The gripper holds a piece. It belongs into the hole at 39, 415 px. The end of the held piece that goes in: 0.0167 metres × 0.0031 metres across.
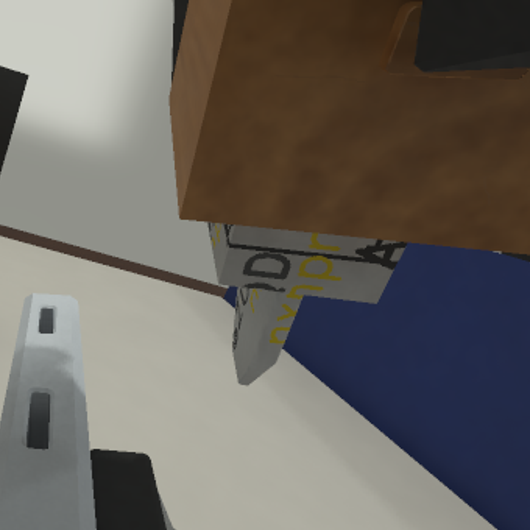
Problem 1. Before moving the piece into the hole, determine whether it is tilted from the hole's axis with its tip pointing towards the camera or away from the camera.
Away
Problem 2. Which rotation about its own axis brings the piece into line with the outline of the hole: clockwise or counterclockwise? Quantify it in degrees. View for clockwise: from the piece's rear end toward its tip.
Counterclockwise, 6.9°
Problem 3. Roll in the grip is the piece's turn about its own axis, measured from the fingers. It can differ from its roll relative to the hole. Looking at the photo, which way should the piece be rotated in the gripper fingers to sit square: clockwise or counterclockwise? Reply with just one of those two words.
counterclockwise
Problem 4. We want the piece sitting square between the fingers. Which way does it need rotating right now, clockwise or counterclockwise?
It needs rotating counterclockwise, by 11.6°.
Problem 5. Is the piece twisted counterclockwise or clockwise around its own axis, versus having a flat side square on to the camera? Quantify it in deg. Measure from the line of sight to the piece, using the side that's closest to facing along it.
Counterclockwise, 18.6°
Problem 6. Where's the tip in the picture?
[240, 365]
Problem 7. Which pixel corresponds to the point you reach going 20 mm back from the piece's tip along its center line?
[278, 255]
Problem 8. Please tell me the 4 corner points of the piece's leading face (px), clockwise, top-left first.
[231, 347], [241, 348], [249, 386], [238, 384]
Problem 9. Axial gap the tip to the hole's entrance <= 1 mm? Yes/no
No
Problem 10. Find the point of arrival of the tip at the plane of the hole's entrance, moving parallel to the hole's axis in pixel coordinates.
[226, 437]
